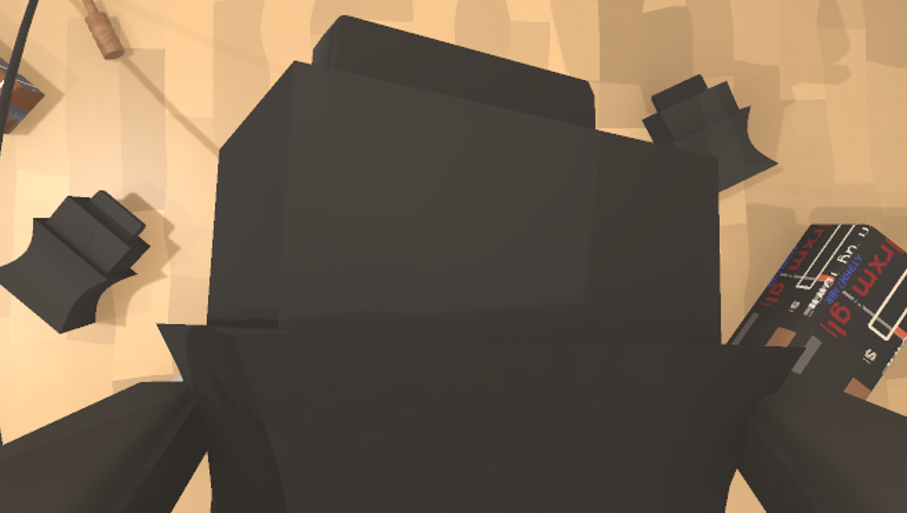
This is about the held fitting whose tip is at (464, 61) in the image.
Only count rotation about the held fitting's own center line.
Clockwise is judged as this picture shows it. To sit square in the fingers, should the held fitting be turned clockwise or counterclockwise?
counterclockwise
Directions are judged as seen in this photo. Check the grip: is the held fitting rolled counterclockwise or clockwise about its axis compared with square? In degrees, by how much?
clockwise, 30°
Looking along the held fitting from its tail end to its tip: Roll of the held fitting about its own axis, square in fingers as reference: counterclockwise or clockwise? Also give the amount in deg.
clockwise, 30°
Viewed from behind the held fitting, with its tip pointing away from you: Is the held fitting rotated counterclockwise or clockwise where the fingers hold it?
clockwise
